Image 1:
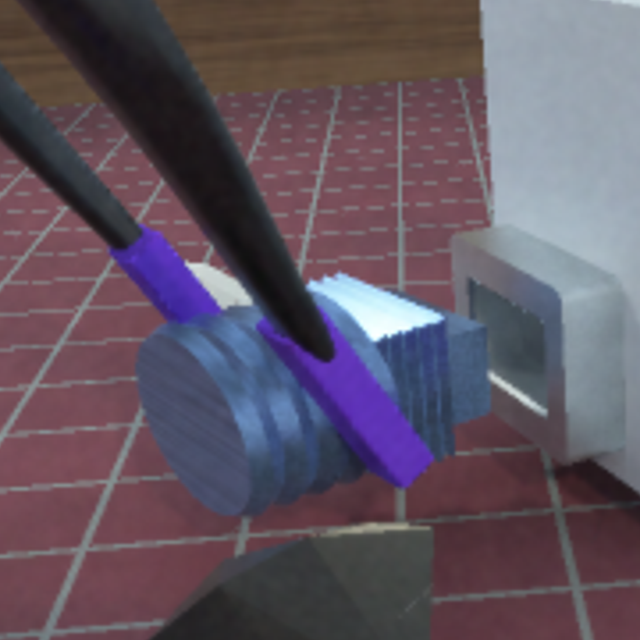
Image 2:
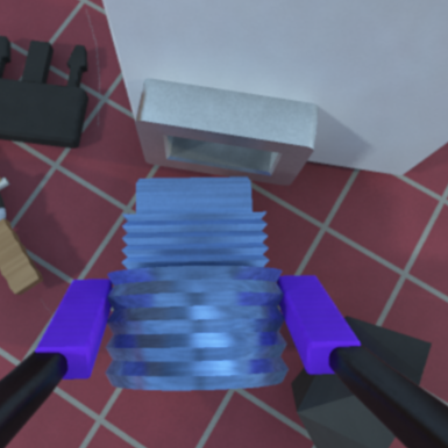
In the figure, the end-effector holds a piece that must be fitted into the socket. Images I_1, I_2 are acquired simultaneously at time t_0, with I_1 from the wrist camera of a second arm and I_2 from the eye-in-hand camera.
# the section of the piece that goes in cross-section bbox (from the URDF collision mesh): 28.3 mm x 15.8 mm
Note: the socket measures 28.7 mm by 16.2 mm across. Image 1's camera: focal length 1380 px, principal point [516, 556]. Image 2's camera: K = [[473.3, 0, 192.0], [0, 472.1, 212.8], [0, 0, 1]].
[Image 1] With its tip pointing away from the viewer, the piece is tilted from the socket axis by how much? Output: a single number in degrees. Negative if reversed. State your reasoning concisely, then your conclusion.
If it were straight, the piece would be seen about 69° from end-on
It's seen about 59° from end-on
Its rear end leans 69 - 59 = 10° toward the viewer, so its tip points away from the viewer
=> 10
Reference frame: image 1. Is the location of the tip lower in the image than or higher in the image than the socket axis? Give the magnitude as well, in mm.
2.0 mm higher
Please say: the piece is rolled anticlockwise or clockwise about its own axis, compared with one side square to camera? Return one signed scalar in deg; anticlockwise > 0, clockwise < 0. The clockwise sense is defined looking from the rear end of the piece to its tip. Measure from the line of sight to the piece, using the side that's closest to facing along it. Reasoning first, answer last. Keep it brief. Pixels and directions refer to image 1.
Across its tip, its midline runs from [441, 307] to [447, 387]
Square to the camera, that would run from [431, 306] to [456, 388]
So it's rolled about 24° clockwise
=> -24
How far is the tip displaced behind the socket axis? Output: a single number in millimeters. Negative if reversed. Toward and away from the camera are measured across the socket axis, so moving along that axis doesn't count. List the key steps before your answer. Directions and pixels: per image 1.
Image 1: tip at [444, 348], socket at [506, 345]
Image 2: tip at [193, 186], socket at [220, 156]
Let g be the gap along the axis, d the offset away from image 1's camera, and s the offset downward in image 1
s ≈ -2.0 mm
In image 1 it looks 10.9 mm out along the axis: 0.92 g + 0.4 d = 10.9
In image 2 it looks -5.8 mm across the axis (right is positive): -0.93 d + 0.37 s = -5.8
Solving: g = 9.5 mm, d = 5.4 mm
=> 5.4
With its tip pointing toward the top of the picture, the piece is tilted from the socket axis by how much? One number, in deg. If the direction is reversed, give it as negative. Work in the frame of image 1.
4
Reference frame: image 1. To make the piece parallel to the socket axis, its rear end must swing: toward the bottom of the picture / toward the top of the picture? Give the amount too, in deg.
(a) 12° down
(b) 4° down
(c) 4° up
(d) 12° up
c
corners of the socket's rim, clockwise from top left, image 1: [469, 281], [541, 324], [546, 414], [475, 364]
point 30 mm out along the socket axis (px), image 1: [347, 381]
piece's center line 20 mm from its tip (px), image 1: [347, 377]
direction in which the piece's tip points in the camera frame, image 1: [0.79, -0.33, 0.51]
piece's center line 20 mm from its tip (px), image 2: [194, 261]
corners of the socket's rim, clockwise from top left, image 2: [166, 136], [278, 154], [268, 174], [169, 158]
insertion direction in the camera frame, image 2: [0.17, -0.96, 0.23]
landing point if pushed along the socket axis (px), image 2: [198, 153]
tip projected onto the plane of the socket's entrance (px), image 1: [492, 337]
